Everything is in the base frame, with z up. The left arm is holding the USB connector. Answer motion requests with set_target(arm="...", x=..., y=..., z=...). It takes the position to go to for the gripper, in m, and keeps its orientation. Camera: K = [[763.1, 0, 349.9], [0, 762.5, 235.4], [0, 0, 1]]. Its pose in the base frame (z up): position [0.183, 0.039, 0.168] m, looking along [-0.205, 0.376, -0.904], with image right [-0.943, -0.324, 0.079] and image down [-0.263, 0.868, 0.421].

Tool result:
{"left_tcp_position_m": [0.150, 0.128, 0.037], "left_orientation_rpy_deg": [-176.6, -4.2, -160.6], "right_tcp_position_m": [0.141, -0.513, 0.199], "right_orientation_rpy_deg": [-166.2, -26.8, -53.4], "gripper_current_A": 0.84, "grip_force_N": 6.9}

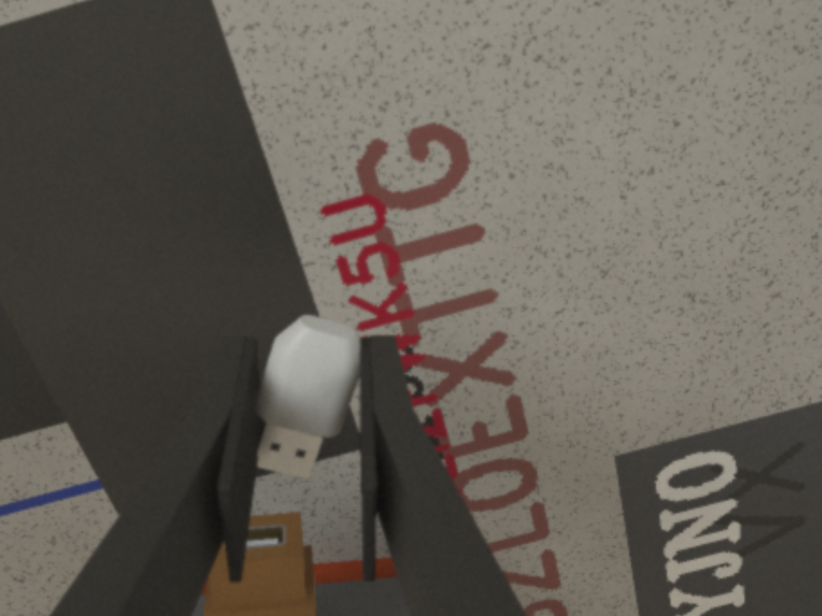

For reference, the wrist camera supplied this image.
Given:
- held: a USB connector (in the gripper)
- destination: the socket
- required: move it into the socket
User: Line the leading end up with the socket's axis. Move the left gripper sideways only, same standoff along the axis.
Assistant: set_target(arm="left", x=0.157, y=0.131, z=0.031)
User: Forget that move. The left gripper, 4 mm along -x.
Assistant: set_target(arm="left", x=0.146, y=0.128, z=0.037)
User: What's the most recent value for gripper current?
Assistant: 0.84 A
